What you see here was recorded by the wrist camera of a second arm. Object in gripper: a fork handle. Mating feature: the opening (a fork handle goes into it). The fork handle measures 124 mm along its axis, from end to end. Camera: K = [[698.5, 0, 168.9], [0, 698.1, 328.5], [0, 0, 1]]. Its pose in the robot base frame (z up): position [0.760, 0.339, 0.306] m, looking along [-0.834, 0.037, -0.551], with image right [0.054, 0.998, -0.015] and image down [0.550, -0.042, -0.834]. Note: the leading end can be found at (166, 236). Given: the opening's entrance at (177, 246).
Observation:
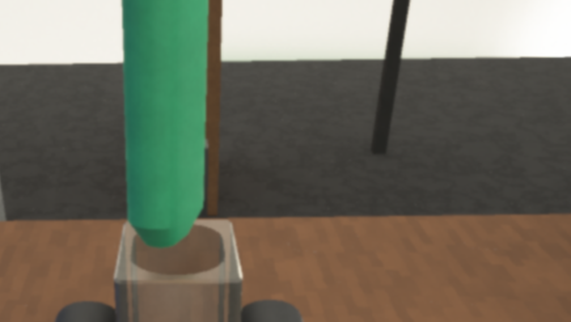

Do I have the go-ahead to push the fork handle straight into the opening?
No. Roll the fork handle 25° counterclockwise, as seen from its tail end. Shift the fork handle 4 mm away from the camera. Then slide it straight in.
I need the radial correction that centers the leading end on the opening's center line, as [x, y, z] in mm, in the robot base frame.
[-3.6, 1.9, -0.3]
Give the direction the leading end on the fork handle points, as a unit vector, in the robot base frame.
[0.08, -0.02, -1.00]
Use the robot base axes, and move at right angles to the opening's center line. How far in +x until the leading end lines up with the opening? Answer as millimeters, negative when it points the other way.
-4
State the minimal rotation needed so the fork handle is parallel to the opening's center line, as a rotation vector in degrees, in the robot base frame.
[1, 0, 0]
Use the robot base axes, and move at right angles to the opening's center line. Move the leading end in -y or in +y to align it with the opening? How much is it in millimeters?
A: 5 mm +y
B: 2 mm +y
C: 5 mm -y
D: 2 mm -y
B
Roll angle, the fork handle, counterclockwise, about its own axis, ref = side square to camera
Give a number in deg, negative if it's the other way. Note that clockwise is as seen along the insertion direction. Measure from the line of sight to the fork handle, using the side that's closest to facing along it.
-26
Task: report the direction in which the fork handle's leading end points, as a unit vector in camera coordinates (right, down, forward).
[0.00, 0.87, 0.48]
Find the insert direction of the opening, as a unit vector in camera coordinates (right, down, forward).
[0.01, 0.88, 0.48]
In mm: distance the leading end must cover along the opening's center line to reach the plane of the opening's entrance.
3 mm
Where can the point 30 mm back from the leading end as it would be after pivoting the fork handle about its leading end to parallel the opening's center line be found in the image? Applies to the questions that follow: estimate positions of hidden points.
(163, 24)
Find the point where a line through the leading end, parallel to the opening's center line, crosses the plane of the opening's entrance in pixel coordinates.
(166, 256)
